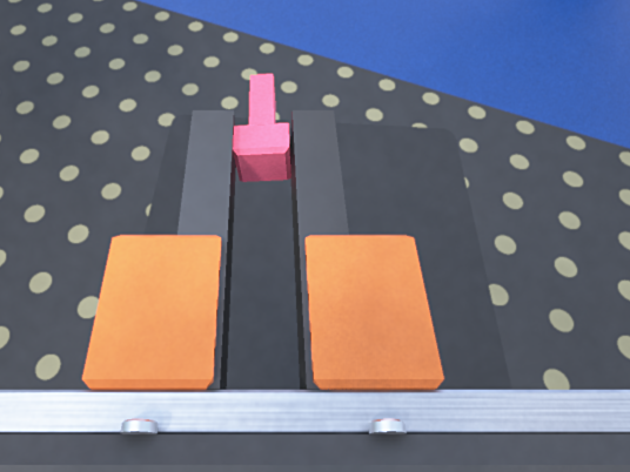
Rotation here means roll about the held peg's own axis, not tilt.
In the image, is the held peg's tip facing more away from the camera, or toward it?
Away
